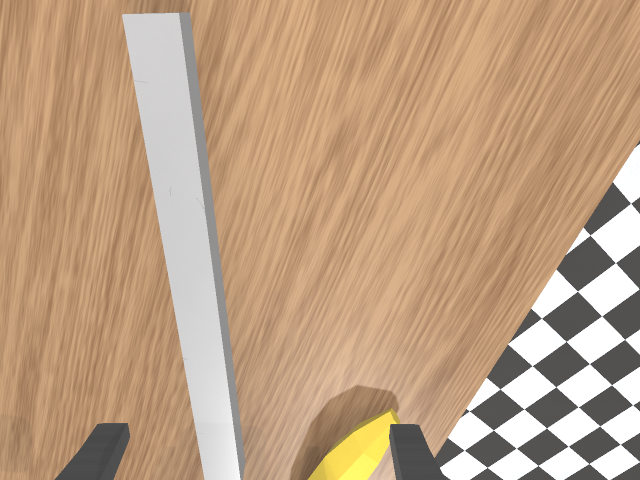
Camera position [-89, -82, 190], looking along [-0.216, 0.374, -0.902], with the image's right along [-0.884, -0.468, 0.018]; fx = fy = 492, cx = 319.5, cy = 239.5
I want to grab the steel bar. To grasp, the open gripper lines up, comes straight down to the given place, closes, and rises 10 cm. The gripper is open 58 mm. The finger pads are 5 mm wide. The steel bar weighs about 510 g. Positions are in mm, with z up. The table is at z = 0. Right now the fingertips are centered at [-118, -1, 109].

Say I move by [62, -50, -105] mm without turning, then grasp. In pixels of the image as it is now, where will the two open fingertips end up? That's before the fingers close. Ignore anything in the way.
[102, 41] and [269, 45]

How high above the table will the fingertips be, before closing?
4 mm

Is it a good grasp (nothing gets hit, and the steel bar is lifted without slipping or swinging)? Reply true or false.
false

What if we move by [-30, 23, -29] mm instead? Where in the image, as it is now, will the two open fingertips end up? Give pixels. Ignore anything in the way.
[229, 438] and [419, 439]

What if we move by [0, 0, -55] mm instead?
[185, 296] and [365, 298]
